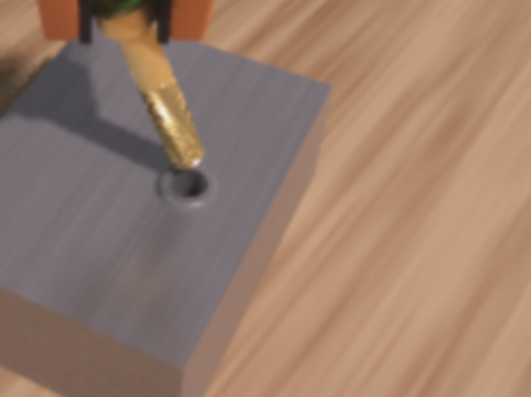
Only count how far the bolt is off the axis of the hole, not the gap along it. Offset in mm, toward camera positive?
-3.3 mm

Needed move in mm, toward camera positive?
3.3 mm

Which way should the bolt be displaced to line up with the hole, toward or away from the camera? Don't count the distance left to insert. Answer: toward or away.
toward

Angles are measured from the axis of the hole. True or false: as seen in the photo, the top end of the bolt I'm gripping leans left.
True

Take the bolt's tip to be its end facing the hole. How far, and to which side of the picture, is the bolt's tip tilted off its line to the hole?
19.1° to the right
